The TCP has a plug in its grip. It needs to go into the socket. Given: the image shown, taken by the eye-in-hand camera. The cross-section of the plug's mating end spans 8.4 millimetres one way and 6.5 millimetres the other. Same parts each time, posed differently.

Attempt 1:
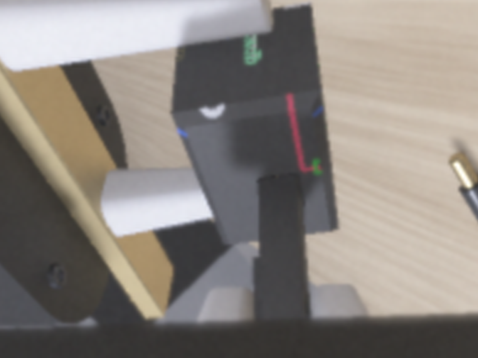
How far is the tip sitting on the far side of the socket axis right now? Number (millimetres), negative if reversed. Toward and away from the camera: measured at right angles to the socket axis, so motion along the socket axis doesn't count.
-0.3

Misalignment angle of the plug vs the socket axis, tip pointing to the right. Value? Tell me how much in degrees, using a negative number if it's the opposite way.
0

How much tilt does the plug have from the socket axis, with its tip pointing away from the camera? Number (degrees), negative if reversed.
0

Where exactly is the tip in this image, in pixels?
(281, 193)

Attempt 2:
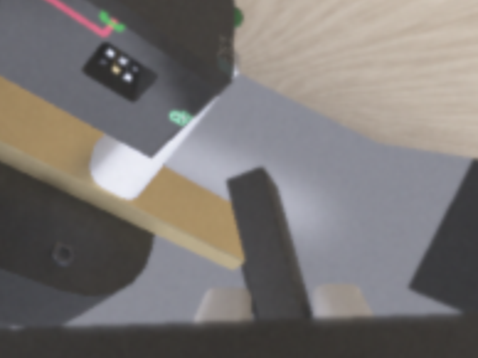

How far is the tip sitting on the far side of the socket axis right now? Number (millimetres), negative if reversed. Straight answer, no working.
12.4

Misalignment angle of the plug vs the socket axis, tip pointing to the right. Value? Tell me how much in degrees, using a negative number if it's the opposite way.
-14

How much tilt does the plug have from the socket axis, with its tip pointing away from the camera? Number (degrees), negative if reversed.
-9

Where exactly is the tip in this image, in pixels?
(252, 183)

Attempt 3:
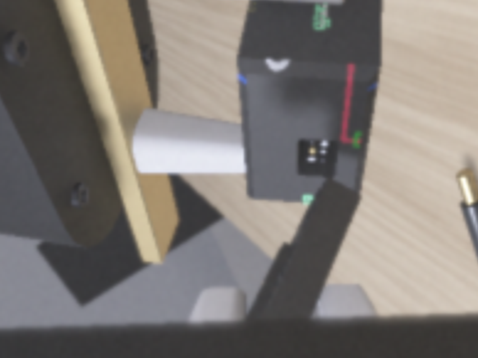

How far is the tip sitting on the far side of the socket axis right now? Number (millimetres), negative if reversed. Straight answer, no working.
-1.2

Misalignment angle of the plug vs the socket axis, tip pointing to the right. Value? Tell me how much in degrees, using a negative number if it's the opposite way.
16

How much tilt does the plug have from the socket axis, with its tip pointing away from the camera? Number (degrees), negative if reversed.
0

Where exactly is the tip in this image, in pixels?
(335, 198)

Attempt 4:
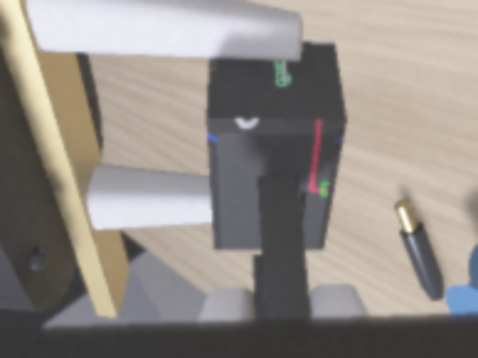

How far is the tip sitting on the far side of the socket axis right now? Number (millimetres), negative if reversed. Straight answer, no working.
-8.2

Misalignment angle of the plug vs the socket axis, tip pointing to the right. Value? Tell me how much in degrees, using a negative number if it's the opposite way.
-1

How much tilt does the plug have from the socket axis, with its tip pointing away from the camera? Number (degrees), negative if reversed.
-5

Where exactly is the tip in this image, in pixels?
(277, 190)

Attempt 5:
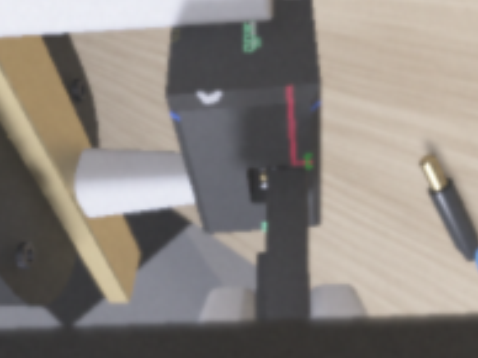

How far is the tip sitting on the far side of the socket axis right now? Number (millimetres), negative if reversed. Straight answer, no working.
-1.0

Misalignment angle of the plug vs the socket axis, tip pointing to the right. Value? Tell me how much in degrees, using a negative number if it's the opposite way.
3

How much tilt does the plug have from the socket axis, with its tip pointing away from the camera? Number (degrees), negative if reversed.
-7

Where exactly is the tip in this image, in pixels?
(287, 184)

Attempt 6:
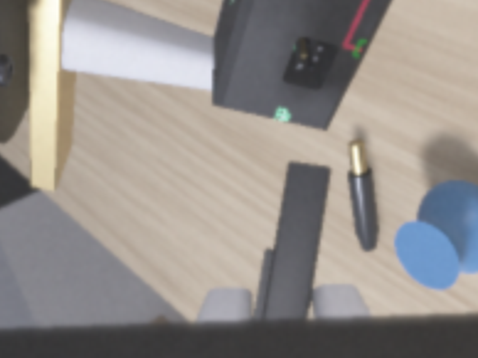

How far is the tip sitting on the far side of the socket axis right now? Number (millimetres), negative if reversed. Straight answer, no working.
5.3

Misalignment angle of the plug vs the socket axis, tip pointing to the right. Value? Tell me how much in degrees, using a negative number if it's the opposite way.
14

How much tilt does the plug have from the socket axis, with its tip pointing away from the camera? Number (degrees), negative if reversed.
-23

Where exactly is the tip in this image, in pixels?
(309, 172)

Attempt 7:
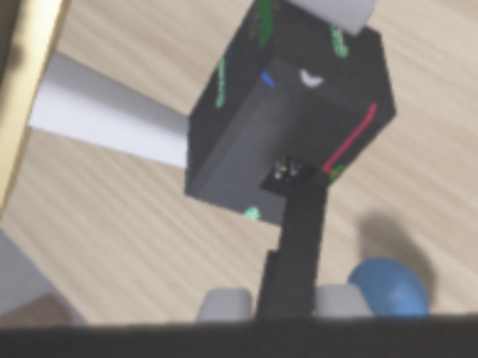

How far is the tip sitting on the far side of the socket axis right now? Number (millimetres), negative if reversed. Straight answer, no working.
2.2

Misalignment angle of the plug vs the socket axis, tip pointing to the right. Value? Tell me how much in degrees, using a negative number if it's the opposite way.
10

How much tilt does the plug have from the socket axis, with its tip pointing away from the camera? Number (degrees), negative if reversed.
7

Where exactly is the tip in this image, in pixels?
(305, 201)

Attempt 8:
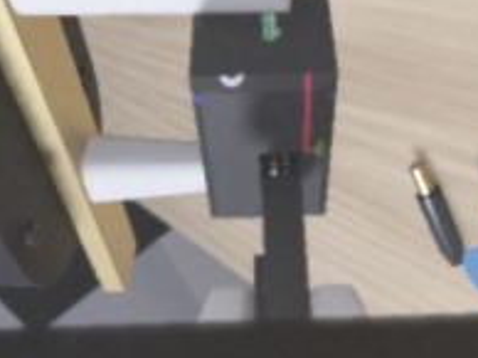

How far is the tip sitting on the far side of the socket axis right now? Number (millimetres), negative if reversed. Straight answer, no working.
0.0

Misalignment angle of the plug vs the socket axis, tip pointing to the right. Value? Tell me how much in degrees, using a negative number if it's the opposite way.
0

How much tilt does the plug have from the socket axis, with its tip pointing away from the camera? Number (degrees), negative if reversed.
0

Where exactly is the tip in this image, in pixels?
(281, 193)
